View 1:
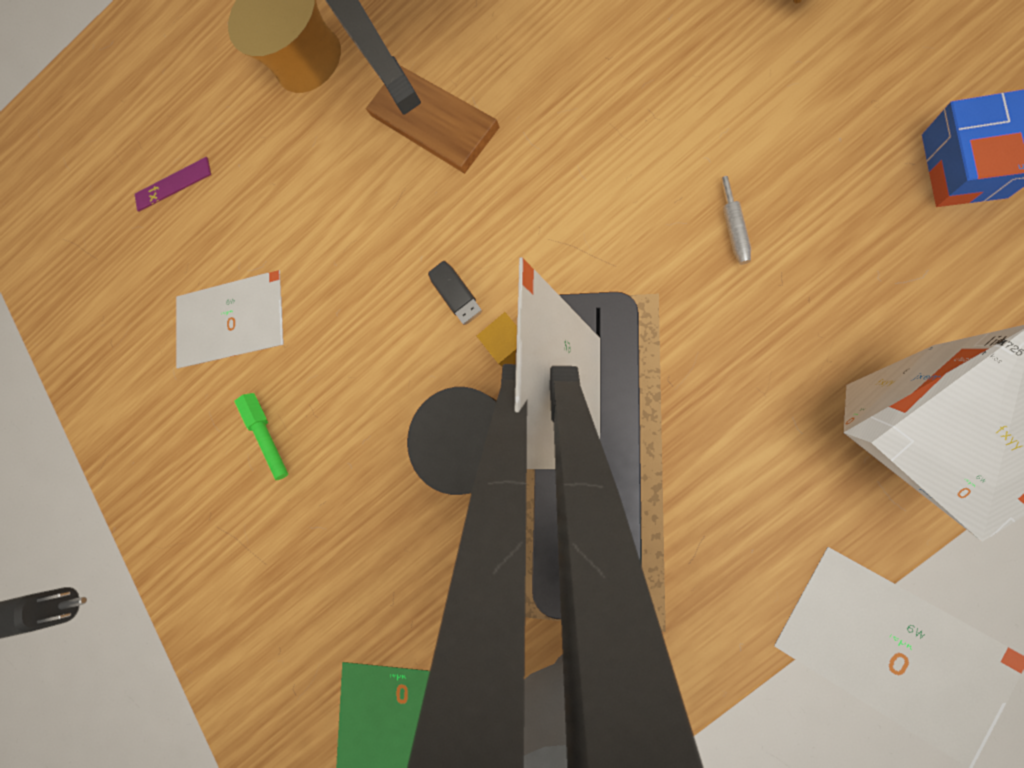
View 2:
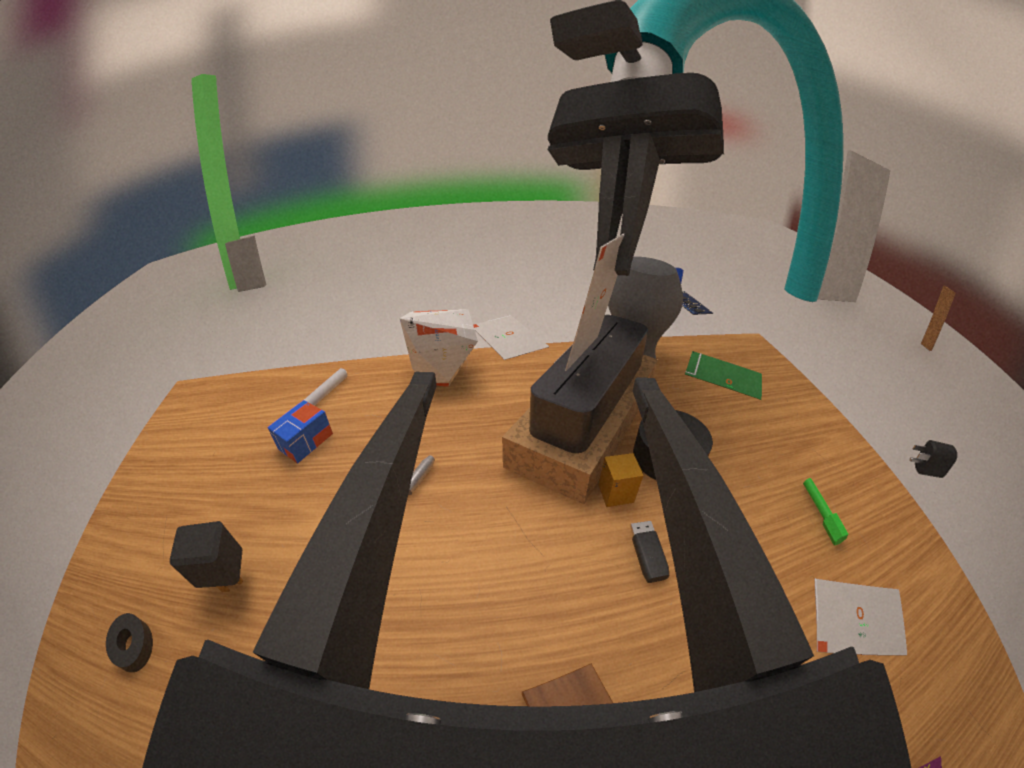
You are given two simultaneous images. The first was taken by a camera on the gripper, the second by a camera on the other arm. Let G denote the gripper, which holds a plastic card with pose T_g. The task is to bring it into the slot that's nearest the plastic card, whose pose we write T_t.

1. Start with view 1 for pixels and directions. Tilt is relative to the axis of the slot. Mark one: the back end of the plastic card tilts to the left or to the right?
left
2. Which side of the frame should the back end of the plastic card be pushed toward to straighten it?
Right
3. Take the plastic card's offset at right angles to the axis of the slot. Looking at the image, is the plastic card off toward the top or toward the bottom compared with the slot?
It's off toward the bottom of the image.
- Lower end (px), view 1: [598, 402]
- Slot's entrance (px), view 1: [598, 368]
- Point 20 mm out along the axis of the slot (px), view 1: [595, 358]
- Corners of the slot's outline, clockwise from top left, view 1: [596, 308], [600, 308], [600, 431], [595, 431]
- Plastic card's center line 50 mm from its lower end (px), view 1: [561, 382]
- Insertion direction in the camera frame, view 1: [0.23, 0.17, 0.96]
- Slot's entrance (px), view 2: [572, 373]
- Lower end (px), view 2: [582, 352]
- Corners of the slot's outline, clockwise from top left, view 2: [587, 355], [589, 355], [555, 394], [553, 393]
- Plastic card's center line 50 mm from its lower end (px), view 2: [602, 289]
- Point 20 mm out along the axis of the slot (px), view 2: [575, 347]
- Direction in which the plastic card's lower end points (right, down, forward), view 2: [-0.15, 0.73, 0.66]
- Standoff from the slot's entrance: 7.8 mm
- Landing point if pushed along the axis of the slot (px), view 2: [581, 362]
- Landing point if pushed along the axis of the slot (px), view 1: [600, 405]
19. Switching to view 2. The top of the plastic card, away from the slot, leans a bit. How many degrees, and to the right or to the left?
10° to the right
